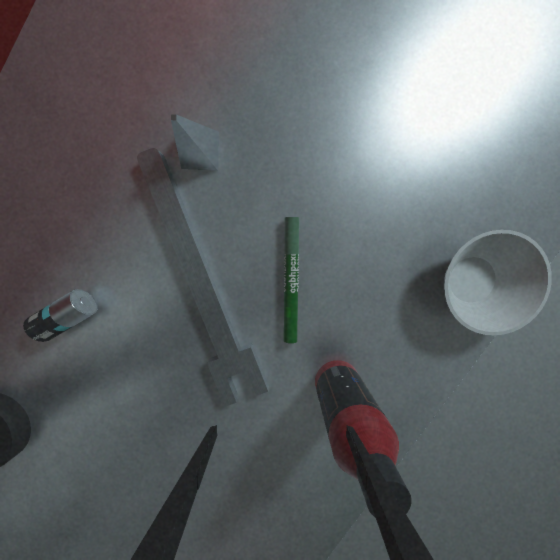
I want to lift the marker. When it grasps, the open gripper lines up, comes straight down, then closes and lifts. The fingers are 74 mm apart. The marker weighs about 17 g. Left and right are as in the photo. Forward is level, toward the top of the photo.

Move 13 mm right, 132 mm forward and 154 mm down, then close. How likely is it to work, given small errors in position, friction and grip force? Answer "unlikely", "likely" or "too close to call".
likely
